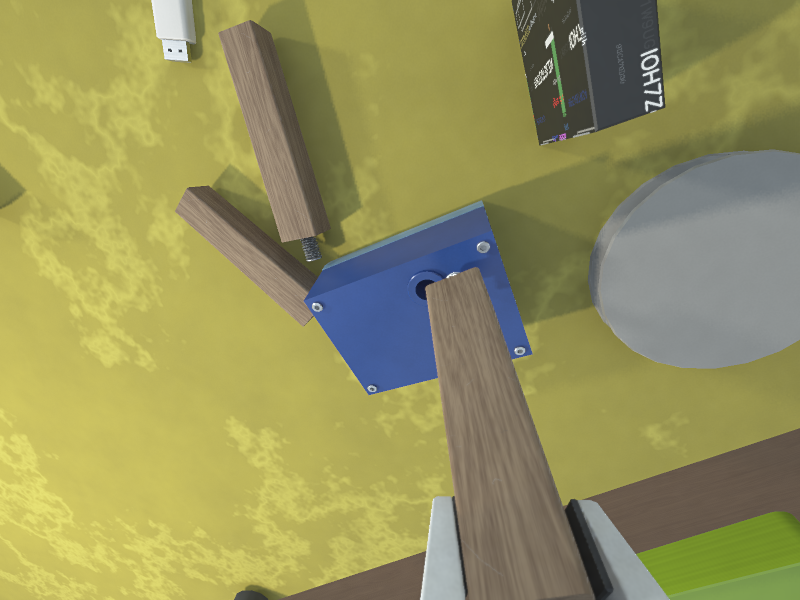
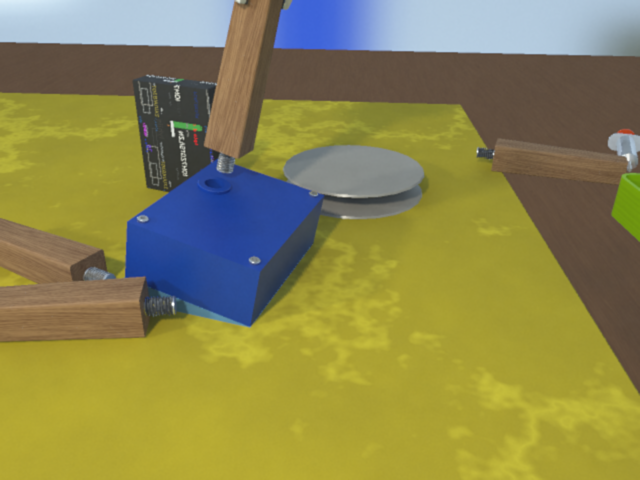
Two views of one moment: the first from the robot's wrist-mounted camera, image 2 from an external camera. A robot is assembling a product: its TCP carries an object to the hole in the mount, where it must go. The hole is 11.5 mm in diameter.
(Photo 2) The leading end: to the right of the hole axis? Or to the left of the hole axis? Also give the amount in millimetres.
right, 4.8 mm

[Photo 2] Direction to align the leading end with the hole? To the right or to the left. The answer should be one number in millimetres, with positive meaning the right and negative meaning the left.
-4.8

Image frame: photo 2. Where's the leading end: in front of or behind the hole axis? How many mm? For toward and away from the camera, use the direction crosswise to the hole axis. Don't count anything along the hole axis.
behind, 13.6 mm

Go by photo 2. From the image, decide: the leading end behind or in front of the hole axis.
behind

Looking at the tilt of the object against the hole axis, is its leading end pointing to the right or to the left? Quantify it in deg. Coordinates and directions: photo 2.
left, 3.8 degrees

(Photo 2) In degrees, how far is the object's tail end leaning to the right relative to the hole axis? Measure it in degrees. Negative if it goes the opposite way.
3.8

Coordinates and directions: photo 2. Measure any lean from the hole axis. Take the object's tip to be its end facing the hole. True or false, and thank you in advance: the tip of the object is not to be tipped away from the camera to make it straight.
False

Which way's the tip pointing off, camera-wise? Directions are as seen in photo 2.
Toward the camera.
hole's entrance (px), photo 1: (427, 290)
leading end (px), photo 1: (455, 281)
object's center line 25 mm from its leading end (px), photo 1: (463, 312)
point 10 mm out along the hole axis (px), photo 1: (426, 301)
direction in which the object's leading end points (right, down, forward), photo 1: [0.02, -0.54, 0.84]
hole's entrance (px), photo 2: (214, 183)
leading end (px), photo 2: (224, 170)
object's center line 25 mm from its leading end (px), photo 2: (232, 130)
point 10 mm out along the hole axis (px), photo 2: (216, 168)
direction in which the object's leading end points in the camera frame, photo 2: [-0.26, 0.85, 0.46]
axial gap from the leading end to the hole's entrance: 2.9 mm
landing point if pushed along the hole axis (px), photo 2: (223, 174)
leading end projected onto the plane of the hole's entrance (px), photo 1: (455, 278)

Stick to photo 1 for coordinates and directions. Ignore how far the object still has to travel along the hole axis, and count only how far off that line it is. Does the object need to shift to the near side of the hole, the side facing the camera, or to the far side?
far

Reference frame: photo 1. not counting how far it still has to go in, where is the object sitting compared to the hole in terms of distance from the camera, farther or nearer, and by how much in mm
nearer, 6.2 mm
